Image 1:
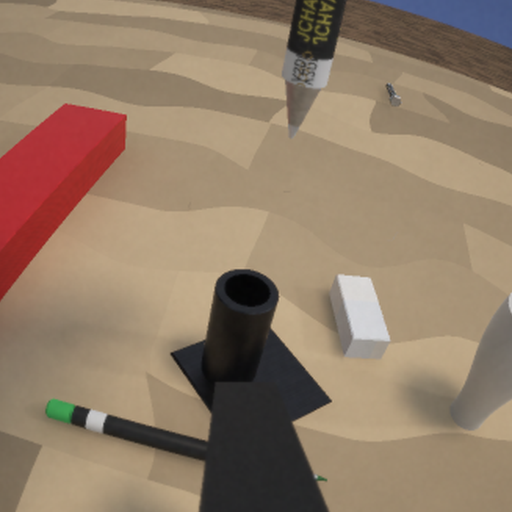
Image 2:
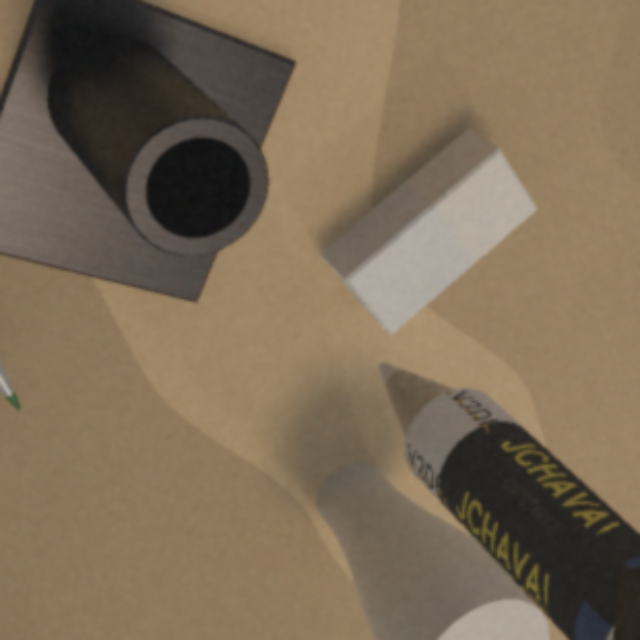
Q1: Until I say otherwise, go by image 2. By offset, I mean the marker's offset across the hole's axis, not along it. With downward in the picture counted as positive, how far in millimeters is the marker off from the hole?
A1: +2 mm
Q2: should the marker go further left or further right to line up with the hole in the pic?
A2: further left
